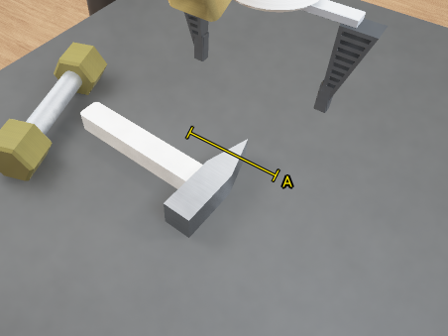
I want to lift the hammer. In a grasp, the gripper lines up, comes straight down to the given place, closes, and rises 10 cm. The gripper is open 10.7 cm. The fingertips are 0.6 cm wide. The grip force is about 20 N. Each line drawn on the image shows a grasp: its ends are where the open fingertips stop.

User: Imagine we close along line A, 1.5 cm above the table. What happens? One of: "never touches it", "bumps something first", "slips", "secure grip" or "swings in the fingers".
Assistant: swings in the fingers
